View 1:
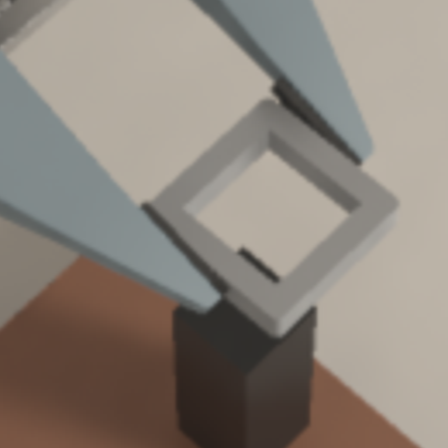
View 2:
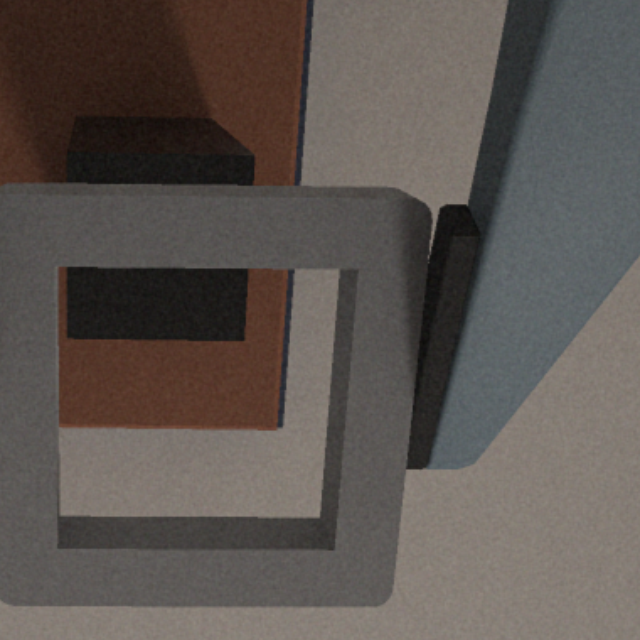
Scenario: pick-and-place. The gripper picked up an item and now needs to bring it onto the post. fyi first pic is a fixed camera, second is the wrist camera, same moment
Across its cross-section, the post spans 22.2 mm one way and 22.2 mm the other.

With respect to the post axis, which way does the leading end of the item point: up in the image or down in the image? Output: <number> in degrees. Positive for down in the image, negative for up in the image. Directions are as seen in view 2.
0

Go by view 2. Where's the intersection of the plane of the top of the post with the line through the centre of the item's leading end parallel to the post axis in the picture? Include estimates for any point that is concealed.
(170, 296)

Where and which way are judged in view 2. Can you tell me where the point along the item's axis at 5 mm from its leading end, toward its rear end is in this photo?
(198, 405)

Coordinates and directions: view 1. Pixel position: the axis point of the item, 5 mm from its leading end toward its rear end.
(272, 213)

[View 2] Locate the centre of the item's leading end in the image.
(194, 389)

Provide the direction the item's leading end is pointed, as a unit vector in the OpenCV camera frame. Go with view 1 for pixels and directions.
[0.00, 0.45, 0.89]

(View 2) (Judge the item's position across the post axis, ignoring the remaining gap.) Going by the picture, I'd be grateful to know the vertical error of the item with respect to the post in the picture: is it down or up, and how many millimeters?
Down, 5.7 mm

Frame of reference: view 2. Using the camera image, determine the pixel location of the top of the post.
(158, 249)

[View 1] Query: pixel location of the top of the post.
(244, 309)

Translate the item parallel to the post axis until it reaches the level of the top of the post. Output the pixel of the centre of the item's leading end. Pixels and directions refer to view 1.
(268, 320)

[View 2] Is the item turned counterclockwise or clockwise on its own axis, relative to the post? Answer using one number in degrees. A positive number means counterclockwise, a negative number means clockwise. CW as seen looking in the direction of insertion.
0

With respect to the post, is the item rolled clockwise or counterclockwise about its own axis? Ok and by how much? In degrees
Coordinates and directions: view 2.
0°

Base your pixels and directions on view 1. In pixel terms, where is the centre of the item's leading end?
(271, 225)

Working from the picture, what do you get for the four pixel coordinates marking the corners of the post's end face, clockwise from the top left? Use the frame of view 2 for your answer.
(66, 151), (255, 155), (244, 341), (66, 338)

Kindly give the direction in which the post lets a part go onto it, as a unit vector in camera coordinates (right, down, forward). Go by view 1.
[0.00, 0.45, 0.89]

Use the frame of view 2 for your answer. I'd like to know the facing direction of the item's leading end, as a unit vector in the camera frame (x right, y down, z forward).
[-0.02, -0.39, 0.92]

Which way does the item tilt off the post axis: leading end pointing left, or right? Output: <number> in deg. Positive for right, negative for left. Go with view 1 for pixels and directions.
0

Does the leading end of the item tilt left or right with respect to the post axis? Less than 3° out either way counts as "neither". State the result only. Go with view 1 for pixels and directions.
neither

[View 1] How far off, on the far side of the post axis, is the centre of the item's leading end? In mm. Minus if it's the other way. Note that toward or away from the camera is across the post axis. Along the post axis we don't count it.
-2.6

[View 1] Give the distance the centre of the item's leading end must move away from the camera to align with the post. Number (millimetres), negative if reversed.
2.6

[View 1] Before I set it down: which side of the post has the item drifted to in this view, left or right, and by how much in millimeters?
Right, 5.3 millimeters
